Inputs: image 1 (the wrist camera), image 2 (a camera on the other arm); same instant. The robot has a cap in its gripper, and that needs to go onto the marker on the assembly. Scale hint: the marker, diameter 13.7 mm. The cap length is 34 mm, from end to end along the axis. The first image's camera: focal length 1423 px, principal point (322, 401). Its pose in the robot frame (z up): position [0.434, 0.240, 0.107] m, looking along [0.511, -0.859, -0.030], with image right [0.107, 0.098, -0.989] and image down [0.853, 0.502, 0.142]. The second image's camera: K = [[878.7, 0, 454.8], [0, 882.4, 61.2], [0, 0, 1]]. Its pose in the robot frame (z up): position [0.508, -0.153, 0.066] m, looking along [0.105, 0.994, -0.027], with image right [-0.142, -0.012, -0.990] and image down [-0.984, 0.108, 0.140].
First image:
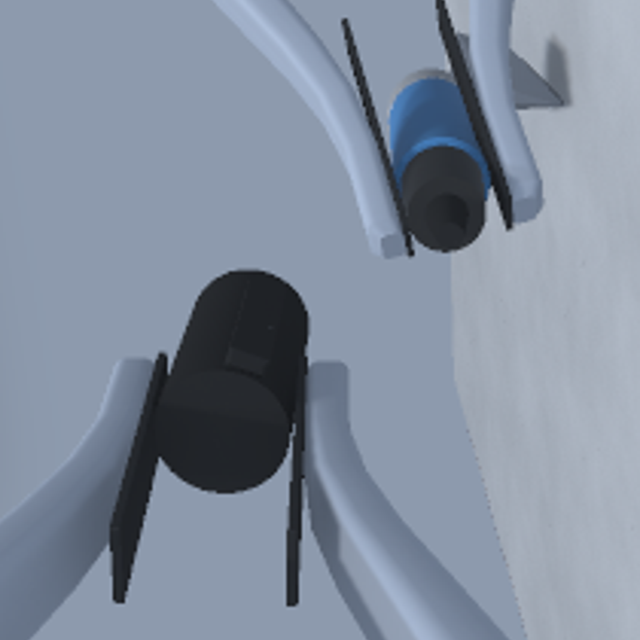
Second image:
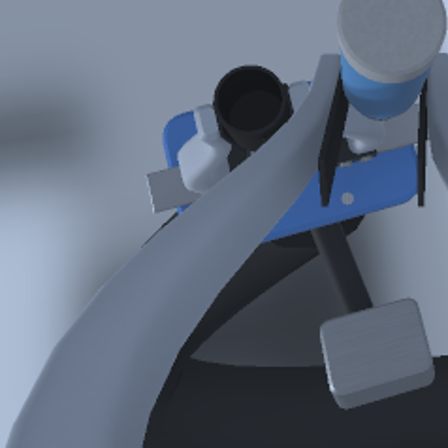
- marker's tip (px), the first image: (450, 236)
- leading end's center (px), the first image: (250, 323)
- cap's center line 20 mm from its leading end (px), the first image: (234, 383)
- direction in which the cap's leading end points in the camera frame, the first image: [0.06, -0.44, 0.90]
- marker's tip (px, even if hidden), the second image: (378, 99)
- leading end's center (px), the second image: (249, 99)
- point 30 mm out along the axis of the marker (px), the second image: (375, 118)
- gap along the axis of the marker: 12 mm
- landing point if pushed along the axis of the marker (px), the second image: (243, 90)
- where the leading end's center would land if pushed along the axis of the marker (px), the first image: (256, 291)
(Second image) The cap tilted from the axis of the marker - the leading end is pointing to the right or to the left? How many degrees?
2° right
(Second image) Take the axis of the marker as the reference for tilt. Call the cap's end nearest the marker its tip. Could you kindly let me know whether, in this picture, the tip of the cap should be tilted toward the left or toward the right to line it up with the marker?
The tip should be tilted toward the left.
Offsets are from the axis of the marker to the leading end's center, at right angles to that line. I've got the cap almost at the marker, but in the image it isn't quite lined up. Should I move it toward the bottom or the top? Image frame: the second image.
bottom
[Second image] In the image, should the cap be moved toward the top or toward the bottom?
Bottom
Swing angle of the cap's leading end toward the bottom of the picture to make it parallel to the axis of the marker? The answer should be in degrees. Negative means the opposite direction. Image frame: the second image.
+1
